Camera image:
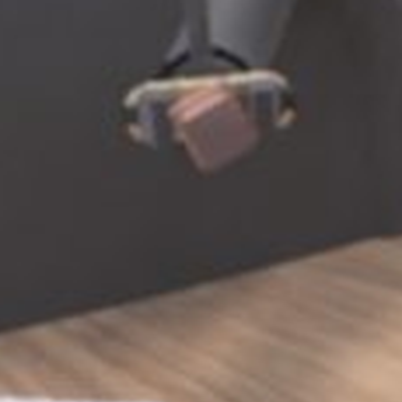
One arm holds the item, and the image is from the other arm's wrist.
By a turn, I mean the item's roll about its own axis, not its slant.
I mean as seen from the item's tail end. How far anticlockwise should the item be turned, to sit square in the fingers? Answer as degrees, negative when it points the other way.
25
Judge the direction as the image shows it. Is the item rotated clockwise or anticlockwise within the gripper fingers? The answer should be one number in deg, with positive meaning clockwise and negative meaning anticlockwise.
-25
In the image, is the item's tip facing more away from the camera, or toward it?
toward
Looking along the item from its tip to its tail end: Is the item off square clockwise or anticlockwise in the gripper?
anticlockwise
